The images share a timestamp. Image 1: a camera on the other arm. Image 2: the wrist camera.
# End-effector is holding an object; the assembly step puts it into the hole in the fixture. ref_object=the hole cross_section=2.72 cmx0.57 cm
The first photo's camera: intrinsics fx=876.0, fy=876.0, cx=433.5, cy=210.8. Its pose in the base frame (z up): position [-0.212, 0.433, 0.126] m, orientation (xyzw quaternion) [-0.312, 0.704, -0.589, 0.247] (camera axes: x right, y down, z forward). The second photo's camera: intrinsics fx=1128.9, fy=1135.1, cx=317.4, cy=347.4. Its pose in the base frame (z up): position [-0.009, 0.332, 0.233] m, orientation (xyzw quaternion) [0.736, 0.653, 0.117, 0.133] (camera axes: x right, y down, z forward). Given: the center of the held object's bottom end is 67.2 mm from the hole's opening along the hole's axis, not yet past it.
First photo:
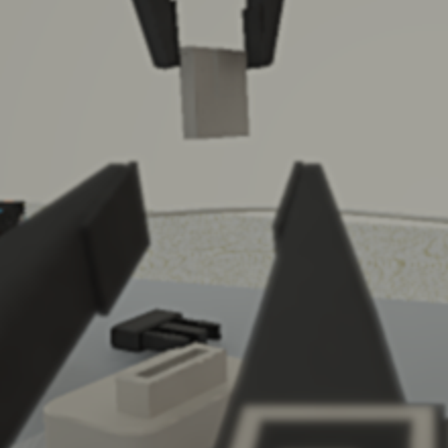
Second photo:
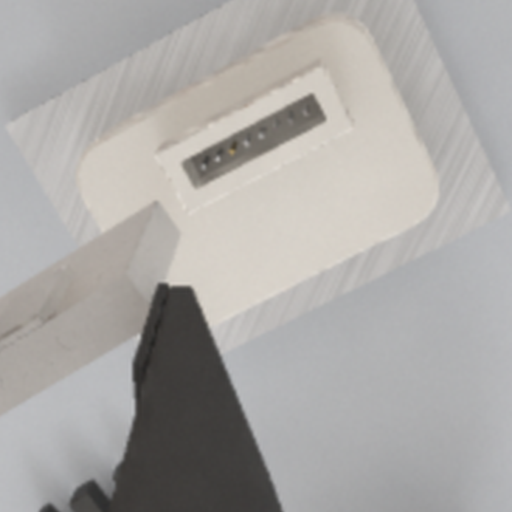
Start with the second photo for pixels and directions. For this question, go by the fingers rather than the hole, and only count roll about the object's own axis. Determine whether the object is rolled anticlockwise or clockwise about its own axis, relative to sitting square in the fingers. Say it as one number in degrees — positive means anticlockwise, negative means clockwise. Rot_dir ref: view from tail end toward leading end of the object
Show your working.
Across its leading end, its midline runs from (69, 253) to (95, 288)
Square in the fingers, that would run from (80, 250) to (84, 291)
So it's rolled about 32° anticlockwise
=> 32

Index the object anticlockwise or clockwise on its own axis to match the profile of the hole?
clockwise

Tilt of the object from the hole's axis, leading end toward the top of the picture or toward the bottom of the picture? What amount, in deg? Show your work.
Leading end at (82, 271)
20 mm back along its center line: (46, 337)
If it were straight, that would be at (46, 324)
The difference has a component of 13.7 px toward the bottom of the picture
At about 8.74 px/mm, that's 13.7 / 8.74 = 1.6 mm
Its tail end leans asin(1.6 / 20) = 5° that way, so its leading end points toward the top of the picture
=> up, 5°

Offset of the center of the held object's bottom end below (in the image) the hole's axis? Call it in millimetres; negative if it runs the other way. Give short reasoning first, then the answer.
Leading end at (82, 271), hole at (253, 141)
Gap along the axis ≈ 67.2 mm
Pushed straight in, it lands at (155, 164)
Its miss has a component of 23.0 px toward the bottom of the picture
Scale that way ≈ 5.56 px/mm
Offset = 23.0 / 5.56 = 4.1 mm
=> 4.1
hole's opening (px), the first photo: (173, 362)
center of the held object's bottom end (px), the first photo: (217, 137)
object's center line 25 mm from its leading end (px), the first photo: (213, 54)
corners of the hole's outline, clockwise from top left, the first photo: (133, 375), (196, 347), (210, 350), (147, 378)
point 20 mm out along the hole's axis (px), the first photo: (171, 298)
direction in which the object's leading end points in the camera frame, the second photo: [0.01, -0.42, 0.91]
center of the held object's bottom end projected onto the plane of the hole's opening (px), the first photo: (223, 347)
